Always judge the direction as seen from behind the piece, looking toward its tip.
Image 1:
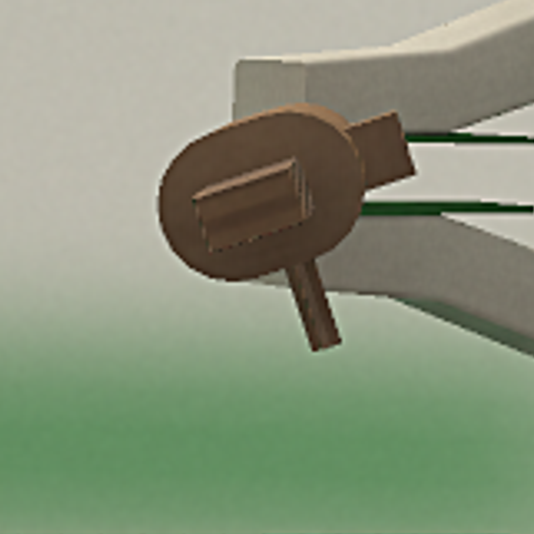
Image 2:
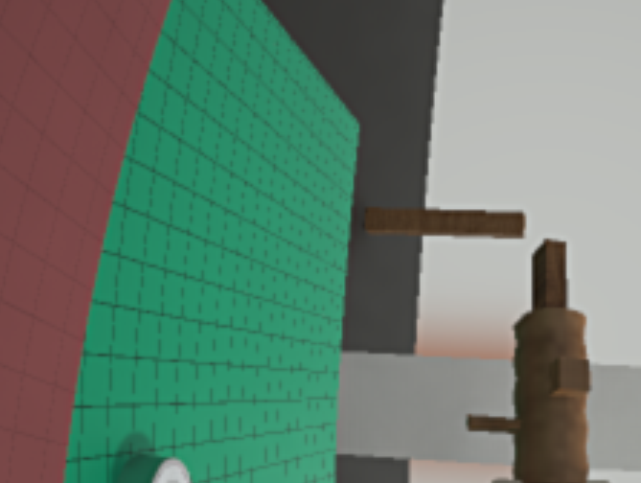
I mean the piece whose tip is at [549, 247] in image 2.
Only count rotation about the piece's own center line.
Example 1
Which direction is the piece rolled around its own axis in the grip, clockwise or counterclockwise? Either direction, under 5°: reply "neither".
Clockwise
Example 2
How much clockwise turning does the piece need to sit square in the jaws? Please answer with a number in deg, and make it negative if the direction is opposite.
-20
